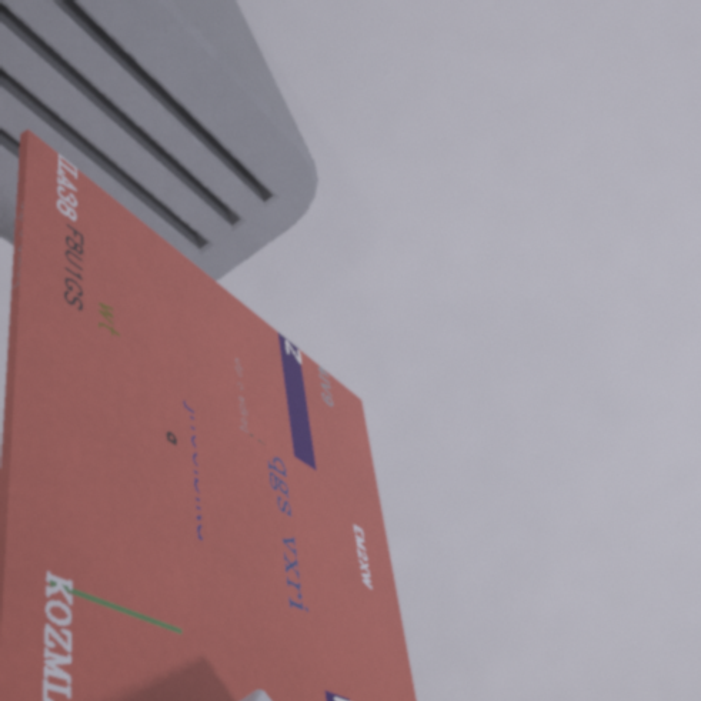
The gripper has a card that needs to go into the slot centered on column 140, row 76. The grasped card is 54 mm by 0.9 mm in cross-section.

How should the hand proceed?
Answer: Swing the card's back end 10° right and 4° to the near side, pivoting on its tip. Move the card 1 mm left and 2 mm to the near side. Then push it straight in.
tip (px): (224, 291)
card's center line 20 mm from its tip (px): (238, 436)
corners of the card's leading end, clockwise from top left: (33, 142), (40, 137), (355, 393), (350, 396)
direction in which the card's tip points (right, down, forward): [-0.26, -0.80, 0.54]
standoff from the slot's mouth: 42 mm
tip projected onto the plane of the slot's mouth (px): (153, 90)
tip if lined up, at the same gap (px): (210, 278)
